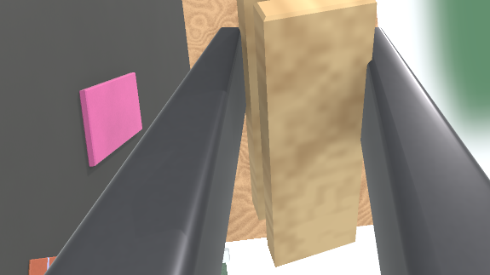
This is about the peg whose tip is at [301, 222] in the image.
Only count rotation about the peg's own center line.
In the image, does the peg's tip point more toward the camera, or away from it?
Away

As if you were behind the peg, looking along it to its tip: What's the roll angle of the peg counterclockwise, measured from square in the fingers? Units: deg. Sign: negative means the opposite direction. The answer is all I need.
20

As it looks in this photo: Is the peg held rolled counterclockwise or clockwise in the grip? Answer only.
Counterclockwise

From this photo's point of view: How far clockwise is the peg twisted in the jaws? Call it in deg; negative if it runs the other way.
-20

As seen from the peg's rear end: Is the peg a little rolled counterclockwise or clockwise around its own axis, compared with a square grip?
Counterclockwise
